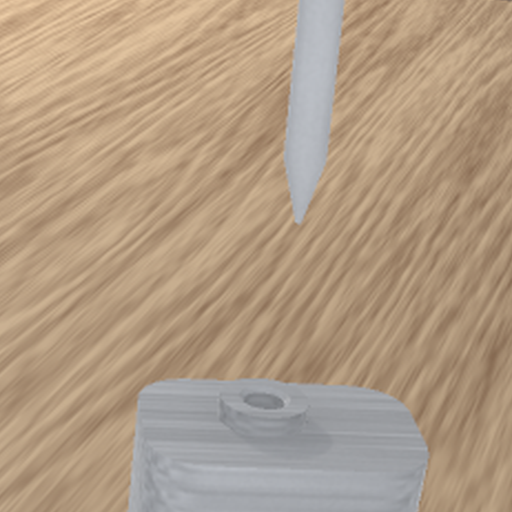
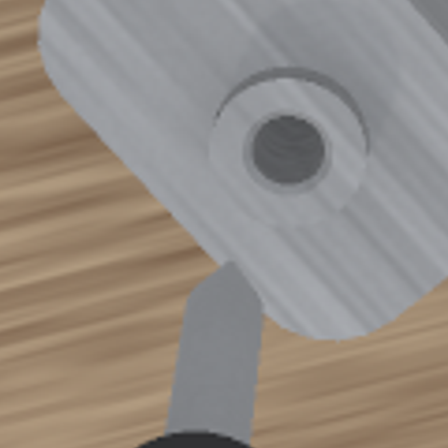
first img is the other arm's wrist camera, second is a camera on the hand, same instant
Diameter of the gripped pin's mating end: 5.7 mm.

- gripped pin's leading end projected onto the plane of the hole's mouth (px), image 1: [274, 391]
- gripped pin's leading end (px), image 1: [298, 222]
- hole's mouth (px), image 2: [287, 153]
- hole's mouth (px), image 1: [264, 397]
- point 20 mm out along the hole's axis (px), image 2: [272, 240]
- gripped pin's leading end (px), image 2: [230, 265]
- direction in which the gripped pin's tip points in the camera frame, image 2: [0.00, -0.33, 0.95]
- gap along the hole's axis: 25 mm

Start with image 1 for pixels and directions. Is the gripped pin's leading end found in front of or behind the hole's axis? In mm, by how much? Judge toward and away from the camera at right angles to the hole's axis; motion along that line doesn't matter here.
3 mm behind

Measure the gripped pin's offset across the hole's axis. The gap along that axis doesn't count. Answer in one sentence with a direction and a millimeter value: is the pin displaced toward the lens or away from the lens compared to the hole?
It is displaced 3 mm away from the lens.
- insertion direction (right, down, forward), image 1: [-0.09, 0.82, 0.57]
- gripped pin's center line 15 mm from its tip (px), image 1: [310, 109]
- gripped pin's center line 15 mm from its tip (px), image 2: [219, 349]
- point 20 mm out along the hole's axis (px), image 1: [283, 263]
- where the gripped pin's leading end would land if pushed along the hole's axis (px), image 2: [253, 154]

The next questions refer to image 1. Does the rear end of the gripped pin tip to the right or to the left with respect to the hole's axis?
left
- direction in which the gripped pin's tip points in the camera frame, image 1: [-0.05, 0.82, 0.57]

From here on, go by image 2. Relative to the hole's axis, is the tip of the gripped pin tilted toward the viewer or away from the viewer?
toward

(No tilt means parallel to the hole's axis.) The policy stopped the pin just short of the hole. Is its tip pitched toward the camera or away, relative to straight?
Its tip is pitched toward the camera.

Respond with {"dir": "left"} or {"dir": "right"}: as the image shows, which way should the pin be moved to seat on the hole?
{"dir": "right"}
